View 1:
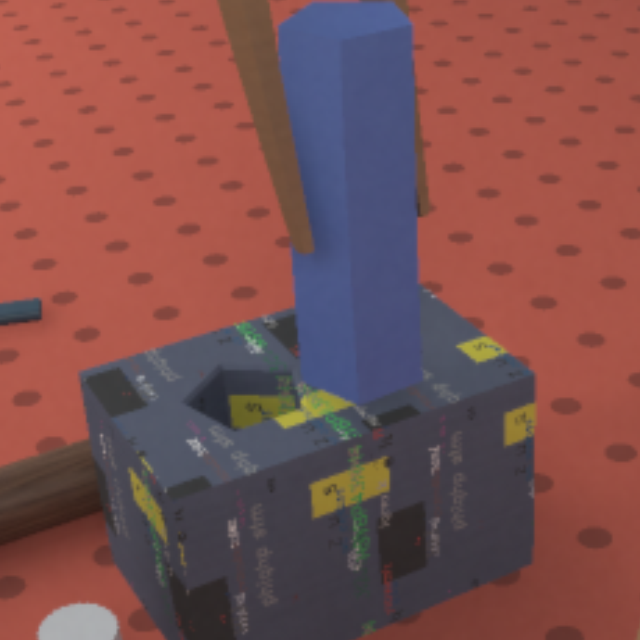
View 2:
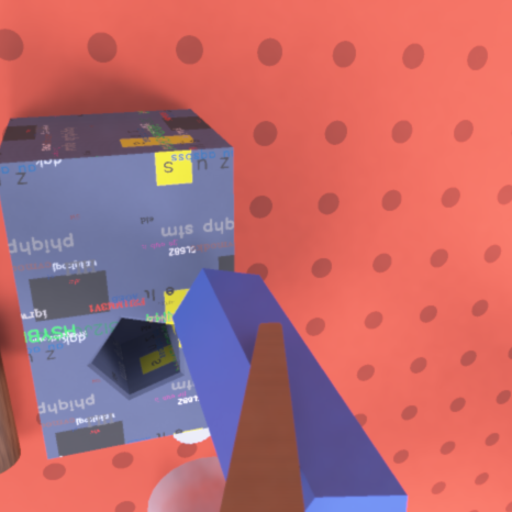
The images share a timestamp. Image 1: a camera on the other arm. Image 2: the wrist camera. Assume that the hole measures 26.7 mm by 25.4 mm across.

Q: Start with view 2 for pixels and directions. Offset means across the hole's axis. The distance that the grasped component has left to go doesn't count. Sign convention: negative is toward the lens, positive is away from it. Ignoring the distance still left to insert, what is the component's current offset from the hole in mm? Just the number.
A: -12.9
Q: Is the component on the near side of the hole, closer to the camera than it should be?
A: Yes
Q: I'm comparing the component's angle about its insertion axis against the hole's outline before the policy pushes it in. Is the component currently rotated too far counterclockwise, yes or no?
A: Yes.
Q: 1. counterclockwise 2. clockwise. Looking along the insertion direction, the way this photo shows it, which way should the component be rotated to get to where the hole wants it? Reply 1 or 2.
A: 2
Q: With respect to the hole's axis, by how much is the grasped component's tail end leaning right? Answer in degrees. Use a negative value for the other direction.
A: -1
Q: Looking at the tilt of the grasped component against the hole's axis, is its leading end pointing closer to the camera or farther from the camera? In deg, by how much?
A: 0°
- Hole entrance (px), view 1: x=247, y=393
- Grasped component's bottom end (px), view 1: x=363, y=371
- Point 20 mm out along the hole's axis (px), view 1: x=240, y=315
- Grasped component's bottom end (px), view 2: x=221, y=308
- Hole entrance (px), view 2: x=141, y=356
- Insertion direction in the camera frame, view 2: [-0.29, -0.40, 0.87]
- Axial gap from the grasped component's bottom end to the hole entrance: 11.0 mm
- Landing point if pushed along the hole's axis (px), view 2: x=212, y=290
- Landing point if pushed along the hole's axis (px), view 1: x=365, y=413
